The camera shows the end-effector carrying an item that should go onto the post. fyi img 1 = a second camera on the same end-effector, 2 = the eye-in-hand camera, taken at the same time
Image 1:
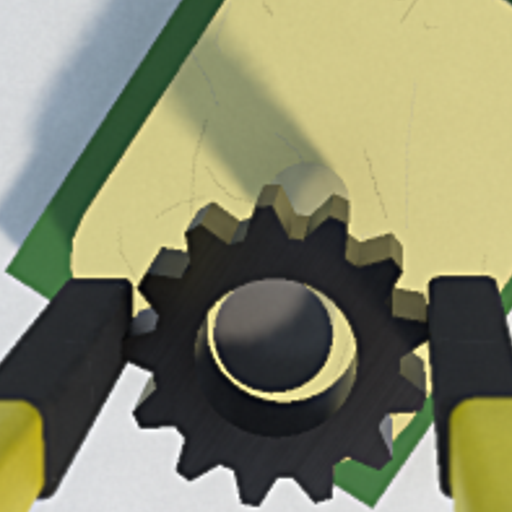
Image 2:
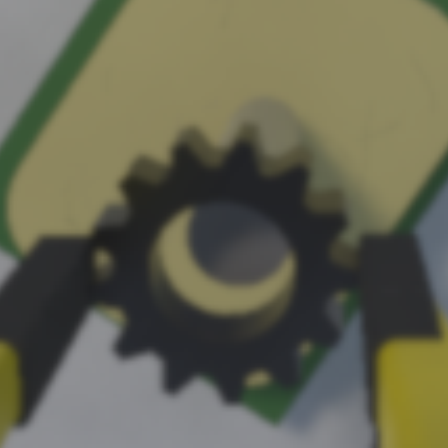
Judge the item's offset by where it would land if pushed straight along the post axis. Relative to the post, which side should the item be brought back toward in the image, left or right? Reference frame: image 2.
Right
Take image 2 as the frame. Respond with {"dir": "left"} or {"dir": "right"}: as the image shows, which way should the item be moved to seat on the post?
{"dir": "right"}
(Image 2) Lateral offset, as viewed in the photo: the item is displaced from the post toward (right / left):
Left
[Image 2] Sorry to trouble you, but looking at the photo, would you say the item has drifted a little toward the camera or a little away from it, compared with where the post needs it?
away
